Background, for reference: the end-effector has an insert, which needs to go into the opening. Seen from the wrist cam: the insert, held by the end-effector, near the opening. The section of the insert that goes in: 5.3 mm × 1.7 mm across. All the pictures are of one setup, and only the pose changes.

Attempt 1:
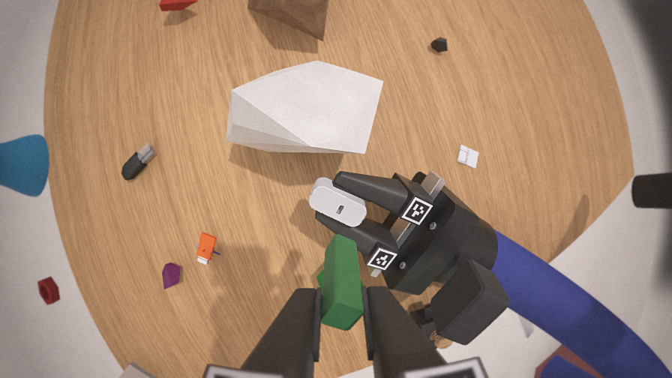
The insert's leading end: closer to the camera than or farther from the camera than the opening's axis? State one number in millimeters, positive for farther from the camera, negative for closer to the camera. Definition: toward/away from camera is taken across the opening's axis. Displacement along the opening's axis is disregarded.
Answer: -2.7
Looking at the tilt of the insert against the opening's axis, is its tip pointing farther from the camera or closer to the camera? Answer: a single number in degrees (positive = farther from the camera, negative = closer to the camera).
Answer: 0
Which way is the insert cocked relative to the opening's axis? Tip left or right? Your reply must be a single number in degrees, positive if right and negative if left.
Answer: 0
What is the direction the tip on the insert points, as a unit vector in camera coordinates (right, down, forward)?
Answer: [-0.02, -0.37, 0.93]
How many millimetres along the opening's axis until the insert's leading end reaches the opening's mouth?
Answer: 34.1 mm

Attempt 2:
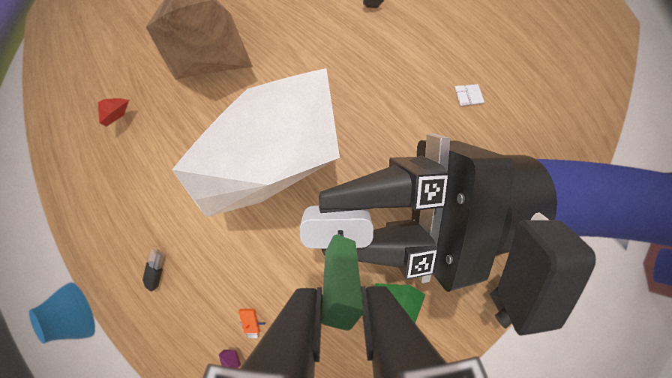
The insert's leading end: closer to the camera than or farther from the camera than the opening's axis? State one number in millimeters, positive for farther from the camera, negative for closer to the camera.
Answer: 0.0
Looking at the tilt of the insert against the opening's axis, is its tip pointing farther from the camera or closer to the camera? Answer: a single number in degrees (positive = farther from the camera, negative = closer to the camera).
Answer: -2
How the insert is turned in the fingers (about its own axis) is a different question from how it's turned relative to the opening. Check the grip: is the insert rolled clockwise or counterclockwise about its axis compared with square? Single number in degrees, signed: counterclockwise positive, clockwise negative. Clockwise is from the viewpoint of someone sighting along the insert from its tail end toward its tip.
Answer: -25
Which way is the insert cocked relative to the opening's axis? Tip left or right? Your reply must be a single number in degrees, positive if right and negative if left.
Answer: 0
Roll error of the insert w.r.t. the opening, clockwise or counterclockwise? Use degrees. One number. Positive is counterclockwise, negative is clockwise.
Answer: -25
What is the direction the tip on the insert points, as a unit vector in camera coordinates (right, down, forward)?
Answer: [-0.02, -0.36, 0.93]
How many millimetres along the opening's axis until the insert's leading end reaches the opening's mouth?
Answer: 1.5 mm

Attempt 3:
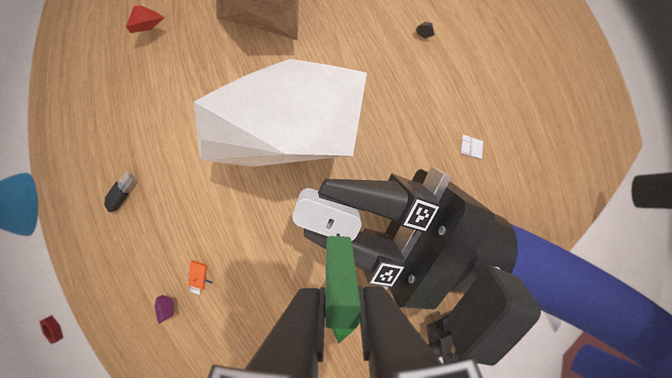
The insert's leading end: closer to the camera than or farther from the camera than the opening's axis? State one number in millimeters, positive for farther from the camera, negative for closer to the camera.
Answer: 1.1
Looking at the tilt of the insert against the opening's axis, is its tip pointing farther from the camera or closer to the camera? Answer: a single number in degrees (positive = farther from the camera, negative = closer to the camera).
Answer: -2
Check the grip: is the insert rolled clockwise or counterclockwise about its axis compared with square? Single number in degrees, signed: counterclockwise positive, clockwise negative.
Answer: -5
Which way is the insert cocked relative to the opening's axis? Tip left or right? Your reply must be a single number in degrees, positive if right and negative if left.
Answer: -1
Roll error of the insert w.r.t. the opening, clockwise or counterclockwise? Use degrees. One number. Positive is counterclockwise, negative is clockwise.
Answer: 18
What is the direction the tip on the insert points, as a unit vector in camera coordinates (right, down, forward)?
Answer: [-0.04, -0.37, 0.93]
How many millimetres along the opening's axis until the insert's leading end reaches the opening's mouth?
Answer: 10.7 mm

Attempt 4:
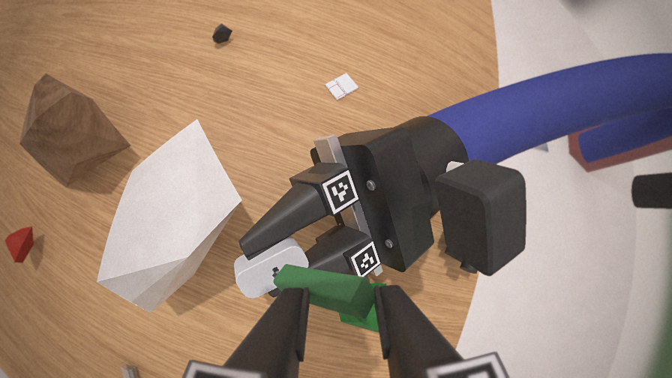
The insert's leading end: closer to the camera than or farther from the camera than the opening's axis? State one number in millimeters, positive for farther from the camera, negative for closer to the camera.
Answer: 0.1
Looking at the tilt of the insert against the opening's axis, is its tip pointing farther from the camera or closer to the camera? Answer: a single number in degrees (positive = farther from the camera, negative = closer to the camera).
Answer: 5
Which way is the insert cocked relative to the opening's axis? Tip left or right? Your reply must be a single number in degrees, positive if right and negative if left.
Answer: -28
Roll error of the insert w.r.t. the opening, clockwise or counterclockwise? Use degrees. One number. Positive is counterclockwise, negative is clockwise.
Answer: 11
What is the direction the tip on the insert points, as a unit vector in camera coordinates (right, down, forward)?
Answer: [-0.76, 0.09, 0.64]
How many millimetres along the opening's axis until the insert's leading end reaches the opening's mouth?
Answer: 2.5 mm
